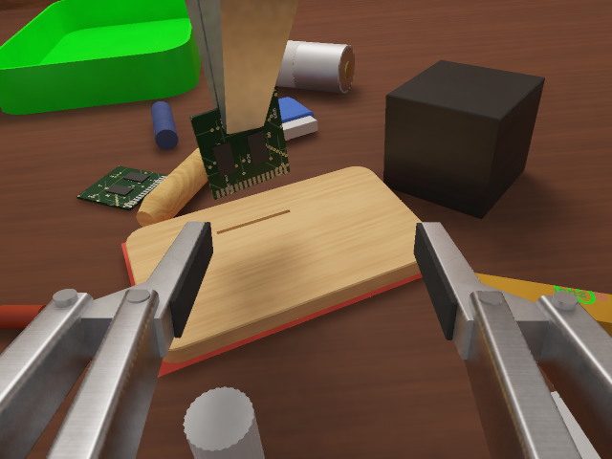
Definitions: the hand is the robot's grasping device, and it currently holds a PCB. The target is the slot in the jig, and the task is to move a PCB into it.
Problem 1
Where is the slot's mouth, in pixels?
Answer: [254, 221]

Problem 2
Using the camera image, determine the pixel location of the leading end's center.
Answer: [252, 185]

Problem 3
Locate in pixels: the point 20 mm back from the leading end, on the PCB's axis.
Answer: [243, 143]

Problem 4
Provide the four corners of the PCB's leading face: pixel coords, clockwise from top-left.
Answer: [213, 198], [288, 170], [290, 172], [214, 200]

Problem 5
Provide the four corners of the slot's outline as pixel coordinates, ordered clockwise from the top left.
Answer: [216, 231], [289, 209], [290, 211], [217, 234]

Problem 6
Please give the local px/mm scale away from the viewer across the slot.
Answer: 1.4

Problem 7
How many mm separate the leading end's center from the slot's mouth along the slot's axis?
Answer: 21 mm

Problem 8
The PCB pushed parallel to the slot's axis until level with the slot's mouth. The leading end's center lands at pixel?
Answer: [257, 223]

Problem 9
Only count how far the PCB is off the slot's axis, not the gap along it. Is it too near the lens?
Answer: Yes

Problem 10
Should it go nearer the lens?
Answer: No

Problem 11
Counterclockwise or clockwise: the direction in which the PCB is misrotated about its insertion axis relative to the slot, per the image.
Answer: counterclockwise

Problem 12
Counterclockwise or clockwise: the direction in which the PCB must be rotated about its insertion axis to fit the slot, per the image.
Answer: clockwise

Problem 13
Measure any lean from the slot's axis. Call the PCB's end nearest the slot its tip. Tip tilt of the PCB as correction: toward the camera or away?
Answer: As correction, the tip should be tilted 2° away from the camera.

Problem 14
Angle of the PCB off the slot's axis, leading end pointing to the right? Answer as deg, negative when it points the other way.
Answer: 4

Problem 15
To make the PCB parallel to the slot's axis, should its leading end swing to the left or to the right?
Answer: left
